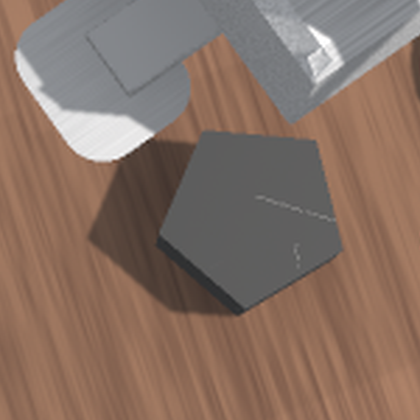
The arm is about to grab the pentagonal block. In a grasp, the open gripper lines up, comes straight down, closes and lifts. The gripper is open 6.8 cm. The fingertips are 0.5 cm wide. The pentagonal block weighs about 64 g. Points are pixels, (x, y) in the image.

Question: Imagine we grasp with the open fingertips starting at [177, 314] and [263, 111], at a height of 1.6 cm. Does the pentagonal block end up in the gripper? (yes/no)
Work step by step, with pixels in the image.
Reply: Way in: clear.
The fingers overlap it by 2.0 cm from their tips.
Width at the pads: 4.4 cm
Once gripped, the pads press on it about 20° from head-on.
Weight: about 64 g
Center of mass: [249, 219], 0.9 cm horizontally from the middle of where it's gripped
The pads can hold that.
Answer: yes
